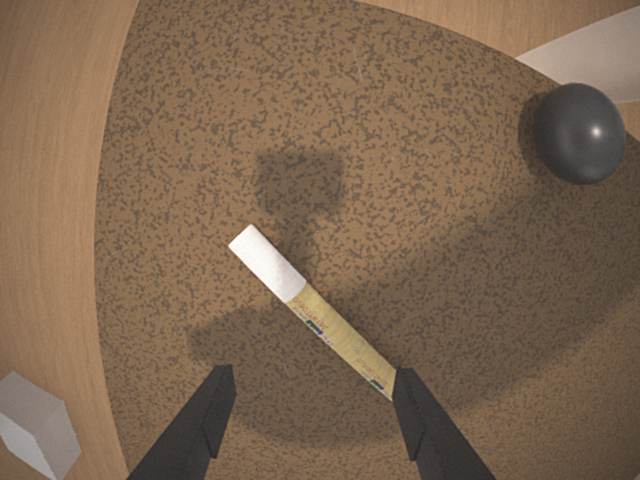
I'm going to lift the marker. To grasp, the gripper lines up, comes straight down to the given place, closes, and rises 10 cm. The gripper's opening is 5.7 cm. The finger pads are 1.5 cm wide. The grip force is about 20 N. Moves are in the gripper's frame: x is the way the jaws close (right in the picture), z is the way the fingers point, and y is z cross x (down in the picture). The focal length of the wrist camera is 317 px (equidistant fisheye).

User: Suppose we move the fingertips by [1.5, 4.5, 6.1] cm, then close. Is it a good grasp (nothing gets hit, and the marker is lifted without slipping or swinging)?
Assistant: No

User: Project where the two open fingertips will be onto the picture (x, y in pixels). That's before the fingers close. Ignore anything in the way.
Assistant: [290, 376] and [386, 375]

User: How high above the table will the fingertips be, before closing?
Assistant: 0.8 cm

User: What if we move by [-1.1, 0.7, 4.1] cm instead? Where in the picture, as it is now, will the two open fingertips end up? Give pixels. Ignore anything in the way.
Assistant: [232, 336] and [351, 339]

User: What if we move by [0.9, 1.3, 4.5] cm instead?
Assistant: [276, 346] and [390, 346]
